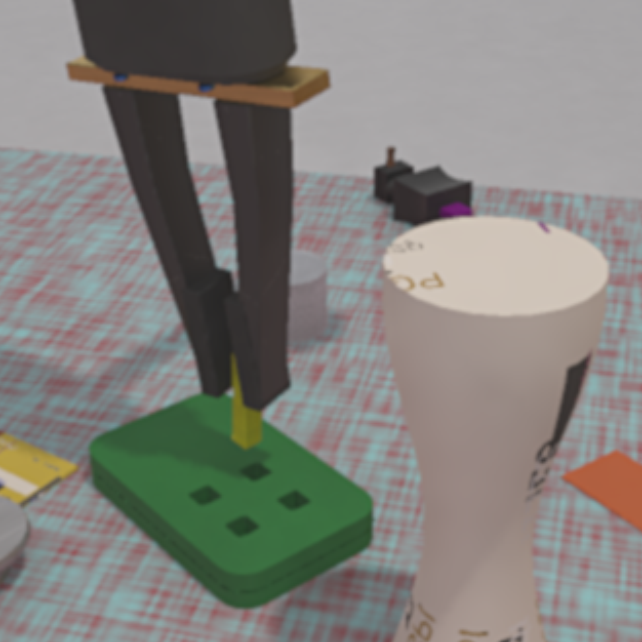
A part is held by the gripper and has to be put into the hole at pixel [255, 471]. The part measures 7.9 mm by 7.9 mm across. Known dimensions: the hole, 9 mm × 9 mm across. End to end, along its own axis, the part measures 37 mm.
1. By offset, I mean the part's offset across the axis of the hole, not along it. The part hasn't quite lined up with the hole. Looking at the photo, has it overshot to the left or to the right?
It has overshot to the left.

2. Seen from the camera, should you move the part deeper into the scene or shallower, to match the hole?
Shallower

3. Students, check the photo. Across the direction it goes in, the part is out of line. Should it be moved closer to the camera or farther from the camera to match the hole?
Closer
